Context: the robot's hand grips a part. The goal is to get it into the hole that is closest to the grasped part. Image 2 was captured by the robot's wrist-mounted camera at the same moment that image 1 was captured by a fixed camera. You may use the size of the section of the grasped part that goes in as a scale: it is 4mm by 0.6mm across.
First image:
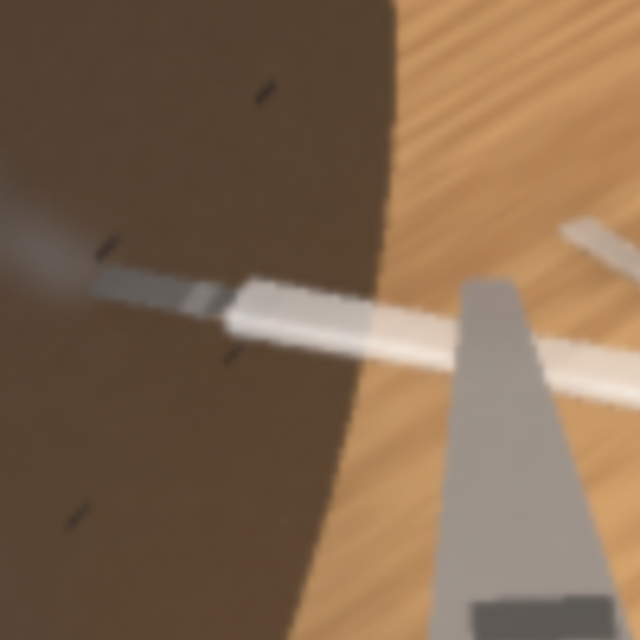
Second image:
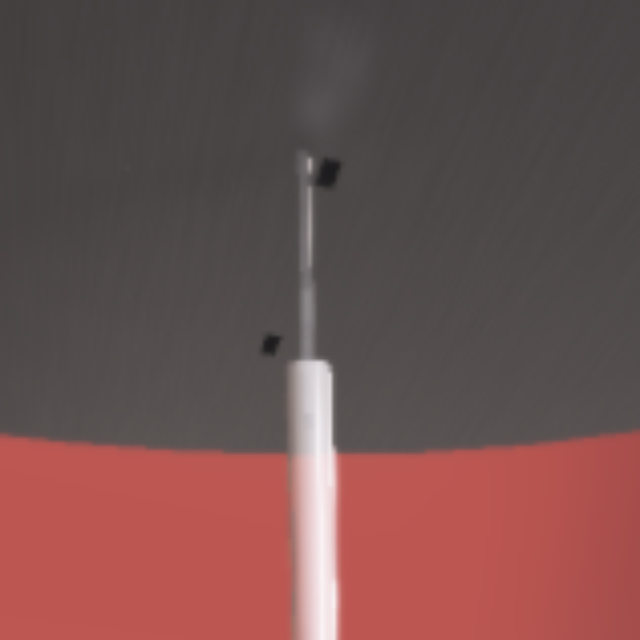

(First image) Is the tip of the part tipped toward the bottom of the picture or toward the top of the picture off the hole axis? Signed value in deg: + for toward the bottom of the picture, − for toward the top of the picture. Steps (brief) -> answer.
Tip at (99, 279)
30 mm back along its center line: (403, 337)
If it were straight, that would be at (398, 386)
The difference has a component of 48.6 px toward the top of the picture
At about 10.96 px/mm, that's 48.6 / 10.96 = 4.4 mm
Its back end leans asin(4.4 / 30) = 8° that way, so its tip points toward the bottom of the picture
Answer: 8

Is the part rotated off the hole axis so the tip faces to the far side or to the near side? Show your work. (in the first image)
If it were straight, the part would be seen about 71° from end-on
It's seen about 67° from end-on
Its back end leans 71 - 67 = 4° to the near side, so its tip points to the far side
Answer: far side

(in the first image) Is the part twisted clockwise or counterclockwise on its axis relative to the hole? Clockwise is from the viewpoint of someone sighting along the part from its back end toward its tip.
counterclockwise

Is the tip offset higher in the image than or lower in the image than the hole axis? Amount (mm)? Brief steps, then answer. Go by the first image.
Tip at (99, 279), hole at (107, 248)
Gap along the axis ≈ 0.7 mm
Pushed straight in, it lands at (92, 277)
Its miss has a component of 32.9 px toward the bottom of the picture
Scale that way ≈ 10.61 px/mm
Offset = 32.9 / 10.61 = 3.1 mm
Answer: 3.1 mm lower

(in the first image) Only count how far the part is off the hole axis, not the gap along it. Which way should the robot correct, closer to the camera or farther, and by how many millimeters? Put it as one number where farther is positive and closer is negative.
+1.3 mm

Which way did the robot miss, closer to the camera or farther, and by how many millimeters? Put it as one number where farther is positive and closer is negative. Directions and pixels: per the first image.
-1.3 mm
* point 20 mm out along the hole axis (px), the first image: (304, 317)
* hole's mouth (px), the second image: (328, 173)
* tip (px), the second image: (304, 161)
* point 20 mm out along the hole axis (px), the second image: (285, 465)
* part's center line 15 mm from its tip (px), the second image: (309, 387)
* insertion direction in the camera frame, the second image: [0.13, -0.97, 0.22]
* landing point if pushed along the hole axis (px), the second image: (305, 151)

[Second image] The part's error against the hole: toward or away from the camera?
Toward

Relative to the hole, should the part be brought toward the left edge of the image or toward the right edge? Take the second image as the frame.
It should be brought toward the right edge.
